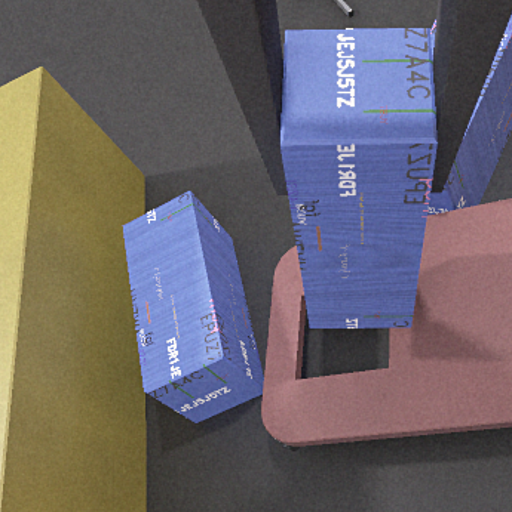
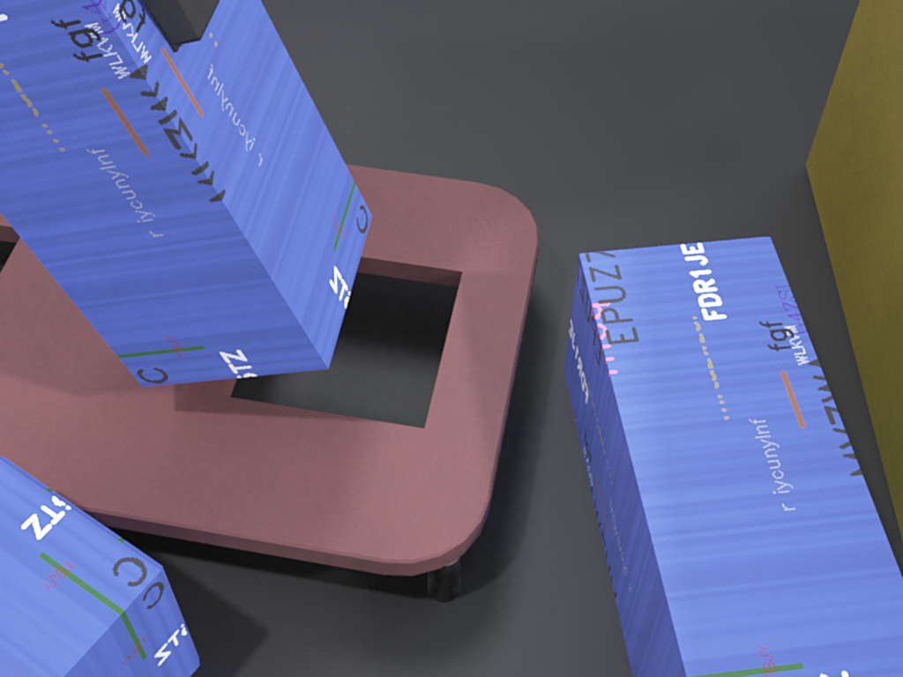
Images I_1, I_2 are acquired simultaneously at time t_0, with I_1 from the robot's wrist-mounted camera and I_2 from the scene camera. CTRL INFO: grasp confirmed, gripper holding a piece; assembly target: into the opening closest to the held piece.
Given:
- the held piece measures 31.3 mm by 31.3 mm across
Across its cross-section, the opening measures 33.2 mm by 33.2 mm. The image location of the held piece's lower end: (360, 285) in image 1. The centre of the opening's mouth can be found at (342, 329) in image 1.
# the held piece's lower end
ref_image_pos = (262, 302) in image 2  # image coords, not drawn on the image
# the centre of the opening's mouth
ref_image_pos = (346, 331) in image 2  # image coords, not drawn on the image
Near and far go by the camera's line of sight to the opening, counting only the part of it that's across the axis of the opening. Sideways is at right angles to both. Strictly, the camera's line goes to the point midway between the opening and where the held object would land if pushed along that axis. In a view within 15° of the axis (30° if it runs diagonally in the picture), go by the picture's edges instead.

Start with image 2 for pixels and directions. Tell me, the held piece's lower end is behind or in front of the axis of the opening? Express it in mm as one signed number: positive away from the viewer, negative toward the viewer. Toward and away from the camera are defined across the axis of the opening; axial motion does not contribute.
-2.7
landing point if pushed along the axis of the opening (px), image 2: (272, 354)
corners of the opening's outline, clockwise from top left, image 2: (277, 244), (462, 271), (424, 428), (221, 395)
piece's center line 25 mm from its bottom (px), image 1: (359, 238)
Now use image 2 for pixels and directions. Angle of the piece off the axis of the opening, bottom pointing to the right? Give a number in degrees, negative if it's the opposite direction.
18
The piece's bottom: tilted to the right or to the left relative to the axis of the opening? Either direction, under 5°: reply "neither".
right
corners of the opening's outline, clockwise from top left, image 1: (301, 295), (390, 279), (389, 367), (294, 380)
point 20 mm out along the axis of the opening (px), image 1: (319, 299)
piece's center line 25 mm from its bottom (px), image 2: (185, 184)
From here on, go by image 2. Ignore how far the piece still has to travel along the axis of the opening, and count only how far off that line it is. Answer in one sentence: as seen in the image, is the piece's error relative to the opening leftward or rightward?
Its error is leftward.
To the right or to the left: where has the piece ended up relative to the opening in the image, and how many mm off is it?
To the left, 12.7 mm
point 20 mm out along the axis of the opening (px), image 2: (338, 250)
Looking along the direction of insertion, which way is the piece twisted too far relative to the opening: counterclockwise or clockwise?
counterclockwise
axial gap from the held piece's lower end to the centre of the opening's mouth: 13.4 mm
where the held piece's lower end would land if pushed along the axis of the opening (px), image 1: (373, 306)
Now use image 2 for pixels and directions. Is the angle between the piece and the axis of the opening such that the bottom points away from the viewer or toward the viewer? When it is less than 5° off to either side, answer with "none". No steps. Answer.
toward
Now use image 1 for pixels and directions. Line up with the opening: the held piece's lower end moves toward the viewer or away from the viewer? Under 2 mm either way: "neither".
neither
